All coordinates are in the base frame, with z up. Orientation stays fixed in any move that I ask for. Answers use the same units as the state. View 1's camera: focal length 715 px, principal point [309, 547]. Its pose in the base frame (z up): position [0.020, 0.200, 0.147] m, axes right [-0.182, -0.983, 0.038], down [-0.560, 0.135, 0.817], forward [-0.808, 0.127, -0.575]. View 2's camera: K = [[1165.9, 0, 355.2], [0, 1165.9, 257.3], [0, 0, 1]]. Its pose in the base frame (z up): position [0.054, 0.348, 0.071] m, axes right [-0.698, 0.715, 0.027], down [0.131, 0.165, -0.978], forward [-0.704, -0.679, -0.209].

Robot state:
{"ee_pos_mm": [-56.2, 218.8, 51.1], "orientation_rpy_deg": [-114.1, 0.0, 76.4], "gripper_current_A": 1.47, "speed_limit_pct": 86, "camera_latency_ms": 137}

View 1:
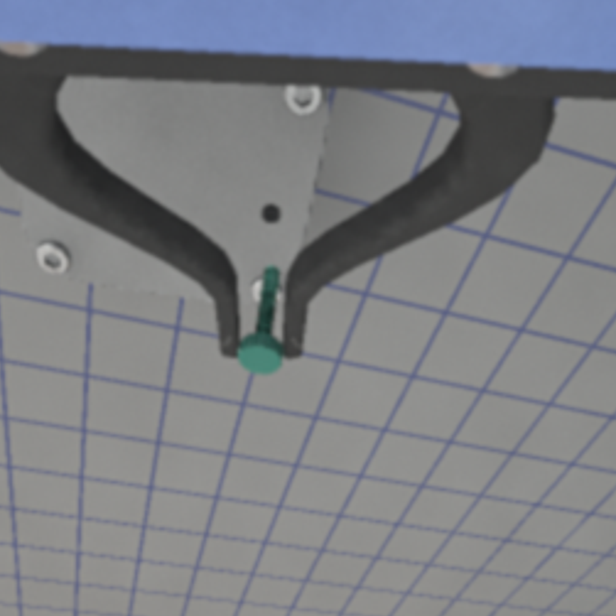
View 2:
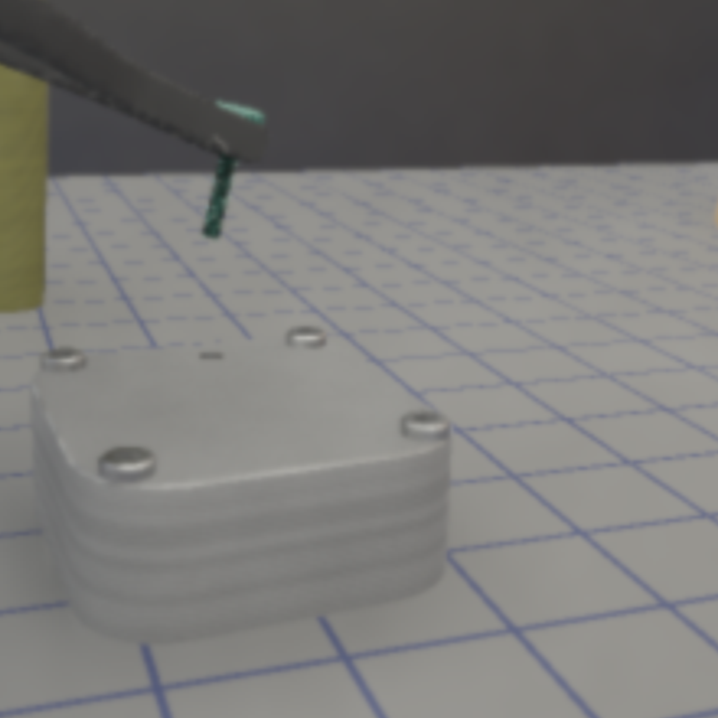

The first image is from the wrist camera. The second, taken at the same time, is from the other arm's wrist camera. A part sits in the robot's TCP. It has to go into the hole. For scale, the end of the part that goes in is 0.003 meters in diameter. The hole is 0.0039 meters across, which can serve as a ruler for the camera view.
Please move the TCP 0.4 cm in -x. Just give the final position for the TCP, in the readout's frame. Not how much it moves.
[-60.2, 218.8, 51.1]

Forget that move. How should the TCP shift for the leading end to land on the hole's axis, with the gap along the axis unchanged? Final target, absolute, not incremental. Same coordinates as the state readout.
[-56.4, 218.9, 51.1]

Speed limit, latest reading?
86%
